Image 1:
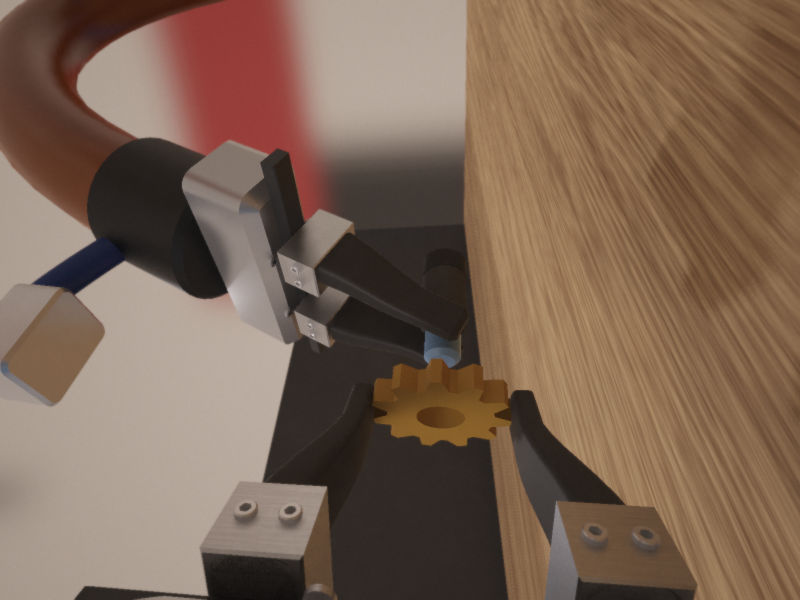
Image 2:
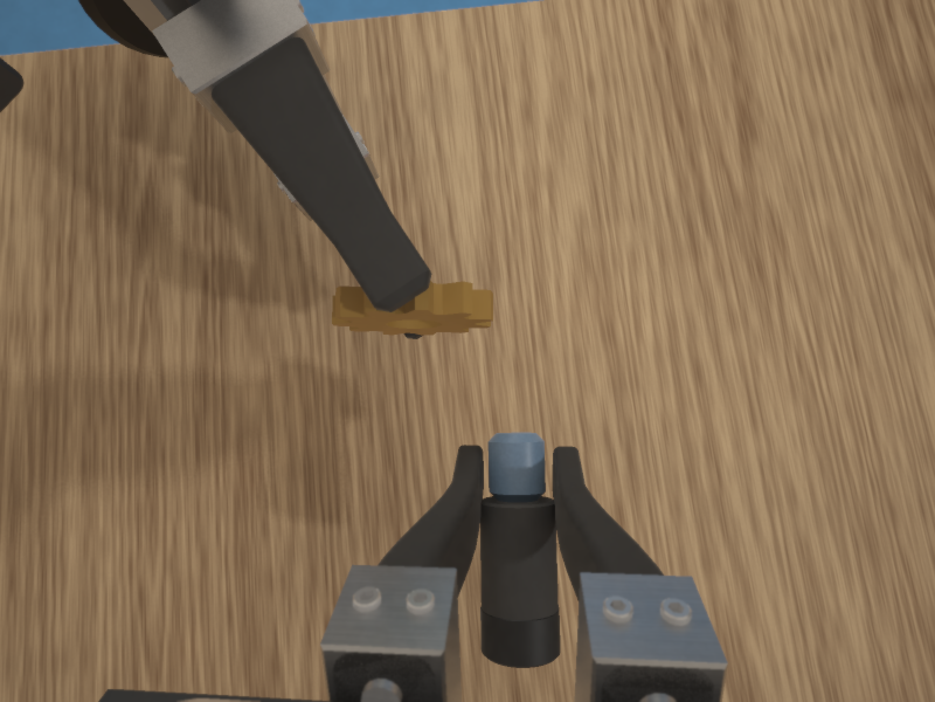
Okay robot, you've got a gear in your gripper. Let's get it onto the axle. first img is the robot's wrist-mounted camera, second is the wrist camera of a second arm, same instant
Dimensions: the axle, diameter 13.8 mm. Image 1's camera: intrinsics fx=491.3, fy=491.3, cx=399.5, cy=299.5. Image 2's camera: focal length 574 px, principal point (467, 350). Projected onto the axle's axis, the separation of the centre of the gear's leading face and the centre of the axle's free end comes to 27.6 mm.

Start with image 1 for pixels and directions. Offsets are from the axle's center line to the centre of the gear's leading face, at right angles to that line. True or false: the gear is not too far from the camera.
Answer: True
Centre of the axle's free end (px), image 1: (442, 362)
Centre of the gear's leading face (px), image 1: (441, 395)
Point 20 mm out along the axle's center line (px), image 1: (440, 411)
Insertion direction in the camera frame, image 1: [0.08, -0.77, 0.63]
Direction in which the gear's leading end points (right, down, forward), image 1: [0.08, -0.77, 0.63]
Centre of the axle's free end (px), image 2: (516, 433)
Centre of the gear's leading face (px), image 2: (413, 324)
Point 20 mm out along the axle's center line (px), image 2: (514, 352)
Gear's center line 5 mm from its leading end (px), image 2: (413, 305)
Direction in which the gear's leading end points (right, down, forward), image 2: [0.01, 0.99, -0.11]
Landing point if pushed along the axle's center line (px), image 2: (413, 434)
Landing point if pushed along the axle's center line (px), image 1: (443, 321)
